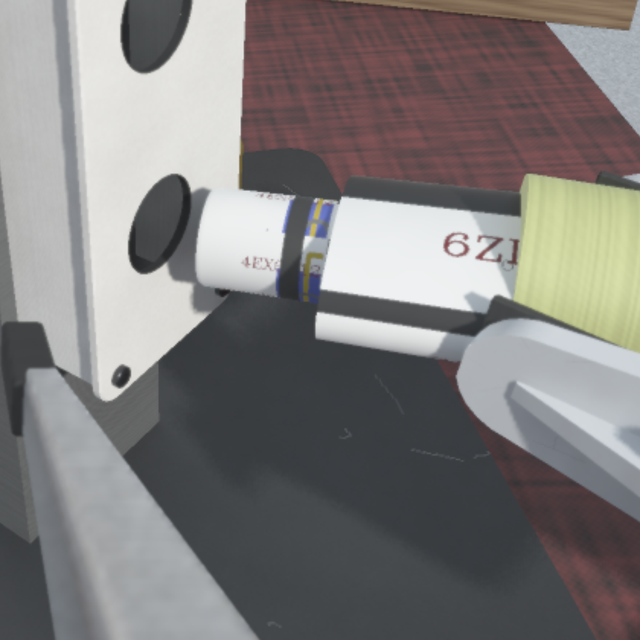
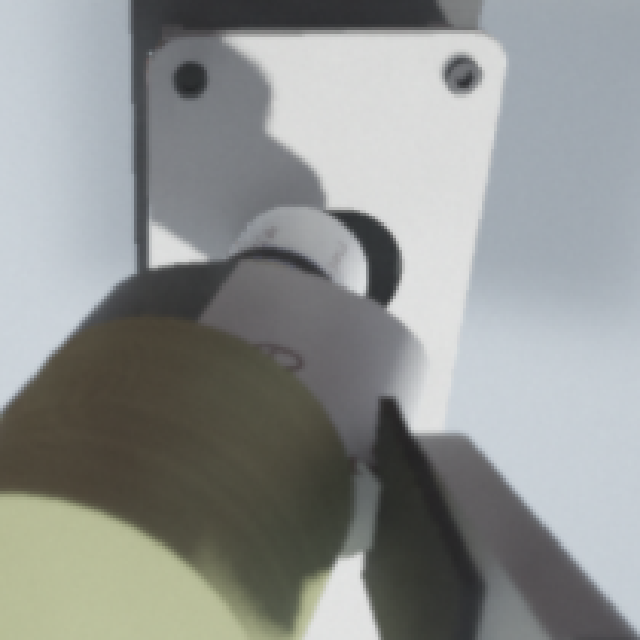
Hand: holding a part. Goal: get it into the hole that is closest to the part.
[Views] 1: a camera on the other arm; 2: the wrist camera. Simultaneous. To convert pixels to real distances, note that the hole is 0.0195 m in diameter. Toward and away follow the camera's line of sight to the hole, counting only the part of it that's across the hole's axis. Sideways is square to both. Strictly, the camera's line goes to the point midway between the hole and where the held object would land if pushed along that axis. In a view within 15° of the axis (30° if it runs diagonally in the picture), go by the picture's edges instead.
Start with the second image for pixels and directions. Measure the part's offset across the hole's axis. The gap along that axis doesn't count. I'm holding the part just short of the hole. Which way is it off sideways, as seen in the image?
Left.
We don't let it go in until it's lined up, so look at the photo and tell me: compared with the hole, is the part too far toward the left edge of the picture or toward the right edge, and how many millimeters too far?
Toward the left edge, 4.3 mm
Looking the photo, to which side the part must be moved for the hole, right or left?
Right
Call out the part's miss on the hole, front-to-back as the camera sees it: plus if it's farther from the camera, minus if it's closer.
-5.5 mm
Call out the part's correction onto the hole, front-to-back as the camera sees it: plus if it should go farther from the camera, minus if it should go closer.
+5.5 mm
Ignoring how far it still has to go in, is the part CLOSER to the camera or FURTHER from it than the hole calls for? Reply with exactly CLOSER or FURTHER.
CLOSER
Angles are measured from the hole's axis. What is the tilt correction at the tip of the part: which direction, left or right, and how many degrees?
Left, 19°
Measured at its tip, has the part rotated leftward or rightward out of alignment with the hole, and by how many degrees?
Rightward, 19°
